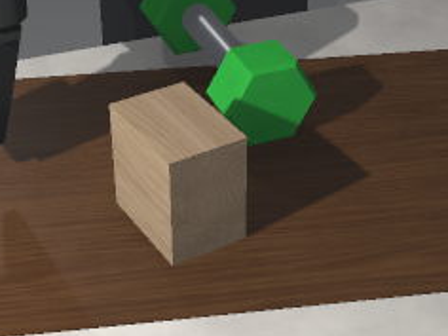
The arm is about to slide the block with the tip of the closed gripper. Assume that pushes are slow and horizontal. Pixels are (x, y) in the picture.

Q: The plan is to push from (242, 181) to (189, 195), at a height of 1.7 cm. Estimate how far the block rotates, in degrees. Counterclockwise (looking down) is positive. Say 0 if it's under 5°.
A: 0
